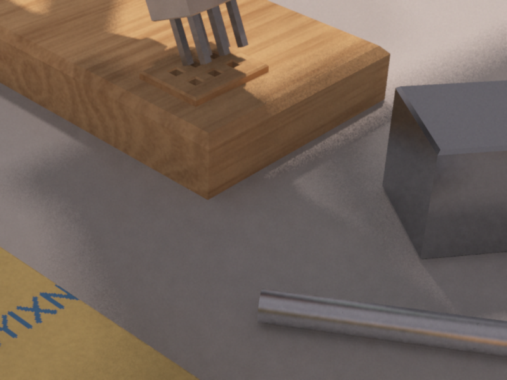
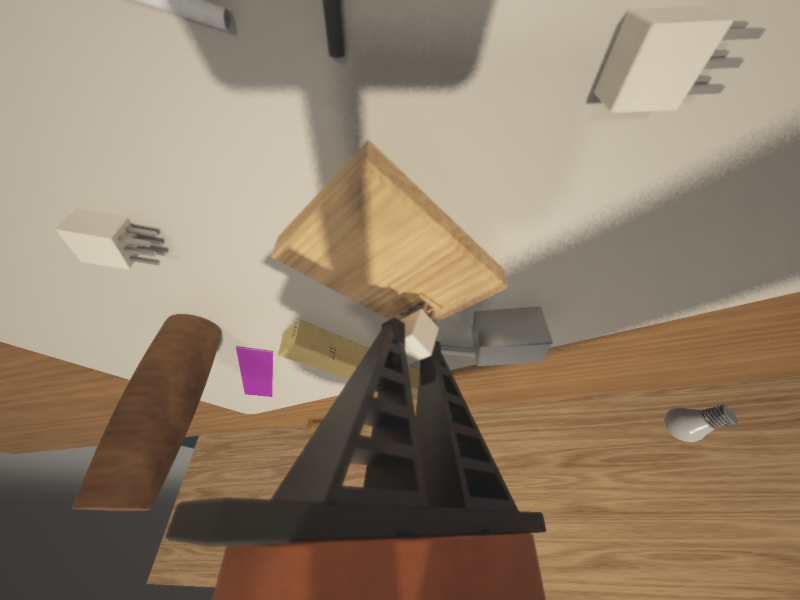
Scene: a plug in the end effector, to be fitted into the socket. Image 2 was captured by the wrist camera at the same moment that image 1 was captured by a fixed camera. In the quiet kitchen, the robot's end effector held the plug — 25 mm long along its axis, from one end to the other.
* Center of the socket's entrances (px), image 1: (204, 67)
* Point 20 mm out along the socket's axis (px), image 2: (416, 352)
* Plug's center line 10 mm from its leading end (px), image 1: (201, 4)
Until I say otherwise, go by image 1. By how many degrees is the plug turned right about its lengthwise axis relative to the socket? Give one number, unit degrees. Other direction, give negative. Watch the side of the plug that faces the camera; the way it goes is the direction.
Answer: 0
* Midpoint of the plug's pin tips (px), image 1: (215, 55)
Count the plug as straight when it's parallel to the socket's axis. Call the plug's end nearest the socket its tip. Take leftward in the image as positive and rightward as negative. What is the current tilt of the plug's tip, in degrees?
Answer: -17°
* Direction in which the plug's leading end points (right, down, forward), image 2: [0.28, -0.57, 0.78]
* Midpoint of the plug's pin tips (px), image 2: (420, 312)
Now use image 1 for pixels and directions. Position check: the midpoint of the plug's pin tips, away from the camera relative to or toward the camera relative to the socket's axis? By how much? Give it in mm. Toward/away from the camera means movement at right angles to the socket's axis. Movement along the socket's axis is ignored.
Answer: 2 mm away
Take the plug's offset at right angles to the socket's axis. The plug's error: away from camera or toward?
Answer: Away from the camera.
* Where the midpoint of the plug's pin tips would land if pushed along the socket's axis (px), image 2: (420, 309)
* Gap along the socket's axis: 1 mm
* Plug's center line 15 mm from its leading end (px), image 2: (411, 334)
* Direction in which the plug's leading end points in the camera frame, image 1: [0.26, 0.92, 0.29]
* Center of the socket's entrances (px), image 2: (415, 311)
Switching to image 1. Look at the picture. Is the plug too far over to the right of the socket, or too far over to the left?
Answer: right
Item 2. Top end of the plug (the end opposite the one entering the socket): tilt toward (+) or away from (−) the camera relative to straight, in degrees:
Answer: -17°
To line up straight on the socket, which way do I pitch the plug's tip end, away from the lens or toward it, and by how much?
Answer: Away from the lens, 17°
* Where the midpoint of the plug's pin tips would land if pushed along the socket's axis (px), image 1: (215, 62)
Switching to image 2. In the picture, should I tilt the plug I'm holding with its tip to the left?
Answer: Yes
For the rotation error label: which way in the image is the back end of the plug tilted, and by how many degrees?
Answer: Left, 15°
